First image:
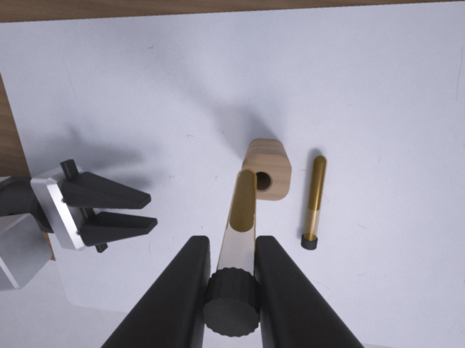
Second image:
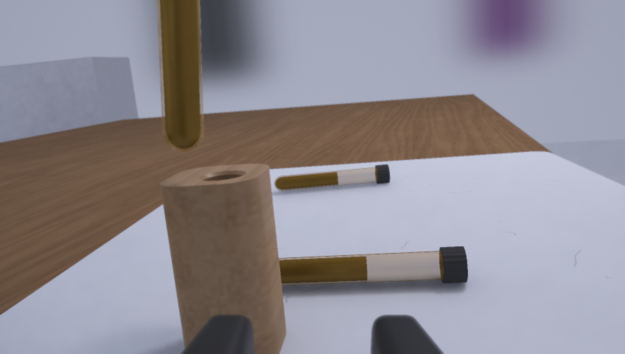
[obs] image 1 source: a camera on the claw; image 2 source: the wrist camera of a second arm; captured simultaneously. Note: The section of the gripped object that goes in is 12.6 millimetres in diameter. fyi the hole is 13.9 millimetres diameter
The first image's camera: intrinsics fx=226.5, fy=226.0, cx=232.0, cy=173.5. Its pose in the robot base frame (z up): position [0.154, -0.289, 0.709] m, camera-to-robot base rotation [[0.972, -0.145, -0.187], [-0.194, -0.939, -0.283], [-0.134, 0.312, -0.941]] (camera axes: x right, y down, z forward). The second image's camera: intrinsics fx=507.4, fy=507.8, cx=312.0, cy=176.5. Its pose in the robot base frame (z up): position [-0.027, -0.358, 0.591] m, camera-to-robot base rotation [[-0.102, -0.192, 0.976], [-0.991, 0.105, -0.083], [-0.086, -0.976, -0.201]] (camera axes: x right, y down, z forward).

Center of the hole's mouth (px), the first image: (260, 181)
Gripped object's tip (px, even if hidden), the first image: (247, 174)
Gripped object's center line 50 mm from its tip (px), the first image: (241, 218)
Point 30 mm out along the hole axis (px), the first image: (260, 199)
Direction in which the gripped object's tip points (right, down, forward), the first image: [0.11, -0.40, 0.91]
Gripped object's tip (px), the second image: (184, 150)
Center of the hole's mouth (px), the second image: (222, 175)
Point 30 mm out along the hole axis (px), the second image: (211, 85)
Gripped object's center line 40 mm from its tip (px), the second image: (179, 19)
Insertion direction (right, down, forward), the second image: [0.09, 0.98, 0.20]
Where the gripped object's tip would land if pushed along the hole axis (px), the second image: (188, 183)
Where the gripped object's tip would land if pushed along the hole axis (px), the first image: (248, 169)

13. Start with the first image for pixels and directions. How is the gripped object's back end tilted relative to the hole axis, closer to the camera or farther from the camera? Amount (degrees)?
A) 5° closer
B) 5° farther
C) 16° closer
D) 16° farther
B

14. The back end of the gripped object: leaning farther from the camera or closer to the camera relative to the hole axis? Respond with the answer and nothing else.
Farther

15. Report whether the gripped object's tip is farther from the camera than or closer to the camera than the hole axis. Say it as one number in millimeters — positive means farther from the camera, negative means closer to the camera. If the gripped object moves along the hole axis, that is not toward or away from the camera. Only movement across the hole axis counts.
-7.8

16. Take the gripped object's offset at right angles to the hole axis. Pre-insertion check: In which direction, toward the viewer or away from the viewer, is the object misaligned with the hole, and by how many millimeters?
Toward the viewer, 7.8 mm

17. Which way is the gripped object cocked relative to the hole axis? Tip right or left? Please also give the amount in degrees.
Left, 2°

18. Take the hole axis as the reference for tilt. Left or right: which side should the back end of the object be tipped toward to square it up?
Left
